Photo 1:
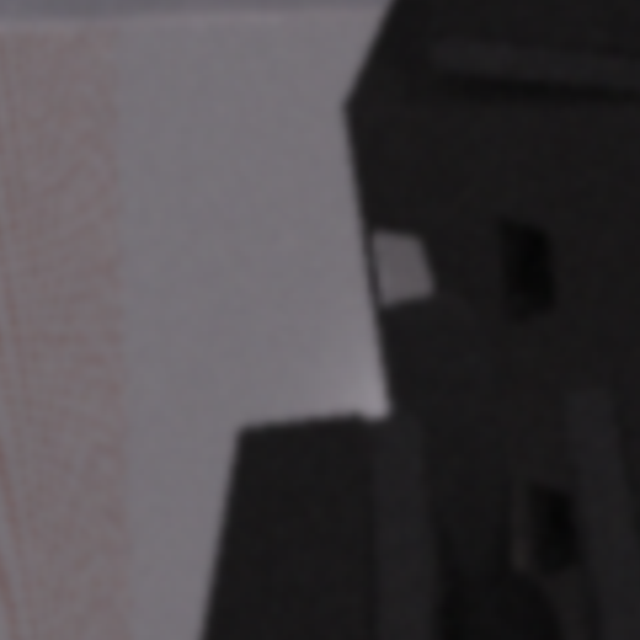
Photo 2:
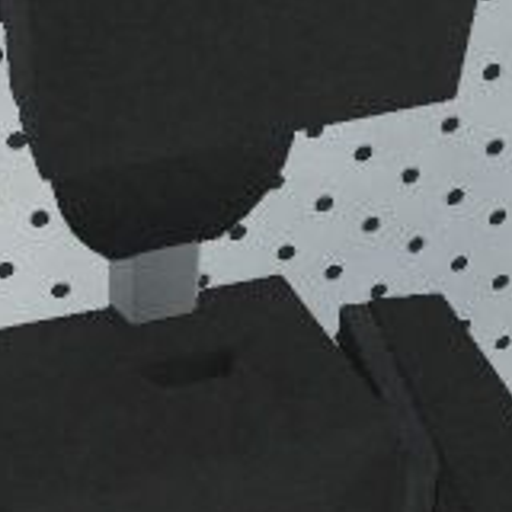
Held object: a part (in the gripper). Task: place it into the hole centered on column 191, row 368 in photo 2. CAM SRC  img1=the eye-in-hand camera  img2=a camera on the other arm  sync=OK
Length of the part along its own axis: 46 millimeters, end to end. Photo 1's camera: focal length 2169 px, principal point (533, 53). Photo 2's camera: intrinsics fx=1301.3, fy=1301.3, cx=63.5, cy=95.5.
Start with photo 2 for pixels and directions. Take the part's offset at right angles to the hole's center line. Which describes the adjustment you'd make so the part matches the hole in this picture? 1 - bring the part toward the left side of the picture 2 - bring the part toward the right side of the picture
2
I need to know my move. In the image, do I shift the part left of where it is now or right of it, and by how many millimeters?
Right of it, 2.2 mm
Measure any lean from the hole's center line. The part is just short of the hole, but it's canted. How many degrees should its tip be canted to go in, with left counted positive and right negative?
-3.1°
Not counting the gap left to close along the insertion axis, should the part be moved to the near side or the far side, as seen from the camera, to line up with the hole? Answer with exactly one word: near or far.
near
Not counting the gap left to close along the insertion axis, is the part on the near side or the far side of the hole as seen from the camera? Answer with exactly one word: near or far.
far
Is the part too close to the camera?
No.
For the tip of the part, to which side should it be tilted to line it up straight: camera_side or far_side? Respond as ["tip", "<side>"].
["tip", "camera_side"]
